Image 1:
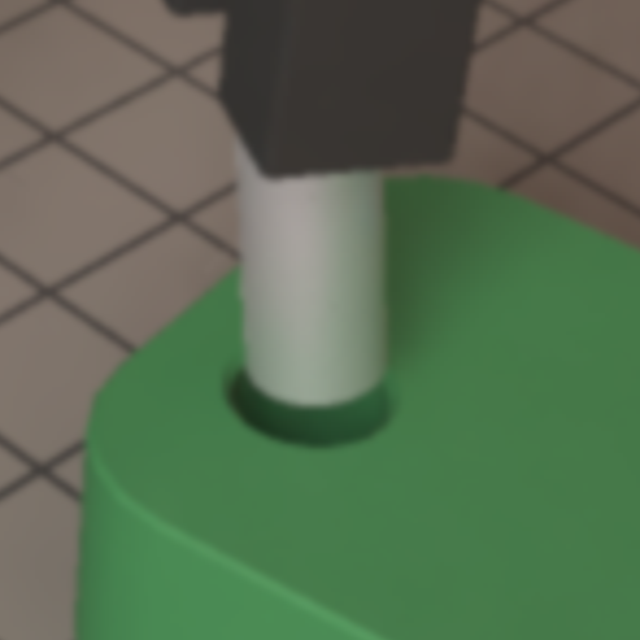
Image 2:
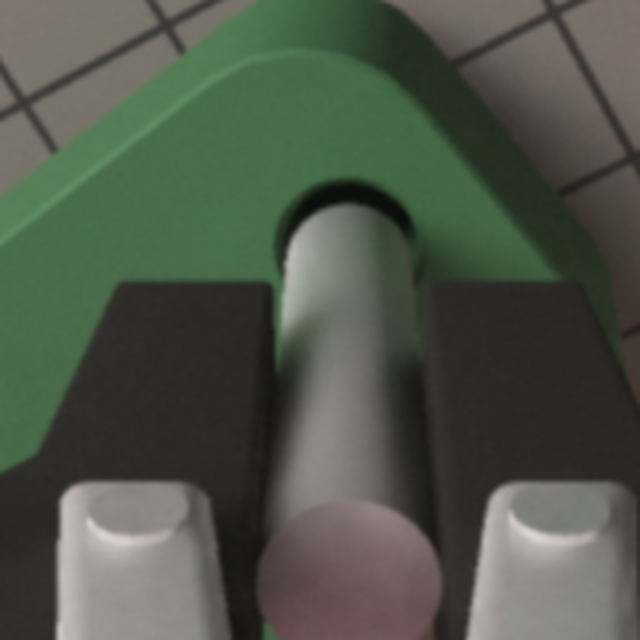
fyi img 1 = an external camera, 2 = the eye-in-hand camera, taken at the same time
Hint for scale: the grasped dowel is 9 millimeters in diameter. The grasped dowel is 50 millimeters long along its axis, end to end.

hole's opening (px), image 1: (310, 388)
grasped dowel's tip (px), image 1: (316, 360)
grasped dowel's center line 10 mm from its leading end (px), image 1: (312, 231)
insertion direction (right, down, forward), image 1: [-0.06, 0.84, 0.54]
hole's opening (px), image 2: (350, 249)
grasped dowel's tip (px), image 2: (349, 264)
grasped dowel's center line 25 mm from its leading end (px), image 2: (349, 392)
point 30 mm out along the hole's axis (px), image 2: (315, 447)
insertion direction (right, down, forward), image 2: [0.07, -0.37, 0.93]
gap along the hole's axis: 2.2 mm
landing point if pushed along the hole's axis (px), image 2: (351, 252)
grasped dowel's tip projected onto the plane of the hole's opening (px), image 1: (313, 387)
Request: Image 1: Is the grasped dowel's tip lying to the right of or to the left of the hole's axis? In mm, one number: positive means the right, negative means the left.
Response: 0.2
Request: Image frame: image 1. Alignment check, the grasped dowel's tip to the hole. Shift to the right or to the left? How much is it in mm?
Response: 0.2 mm left
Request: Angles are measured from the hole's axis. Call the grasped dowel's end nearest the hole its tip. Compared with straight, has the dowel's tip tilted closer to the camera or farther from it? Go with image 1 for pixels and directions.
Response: Closer to the camera.
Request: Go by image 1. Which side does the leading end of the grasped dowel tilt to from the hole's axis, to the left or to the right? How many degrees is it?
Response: 7° right
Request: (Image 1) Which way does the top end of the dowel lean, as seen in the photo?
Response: Left
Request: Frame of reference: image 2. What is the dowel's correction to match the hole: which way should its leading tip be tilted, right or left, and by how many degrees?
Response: Right, 3 degrees
